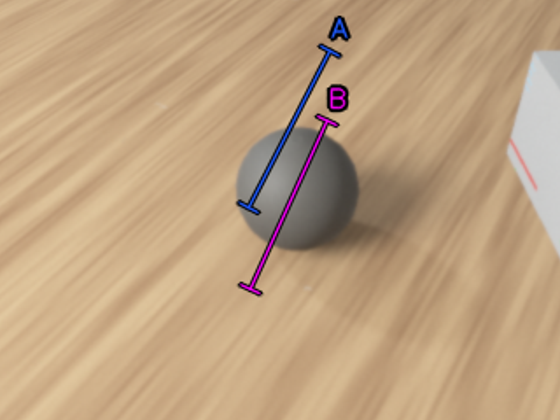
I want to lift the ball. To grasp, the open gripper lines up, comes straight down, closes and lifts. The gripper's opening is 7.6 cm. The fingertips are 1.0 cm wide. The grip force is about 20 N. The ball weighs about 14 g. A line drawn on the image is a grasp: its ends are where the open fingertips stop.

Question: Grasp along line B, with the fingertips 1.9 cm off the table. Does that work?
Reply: Yes.
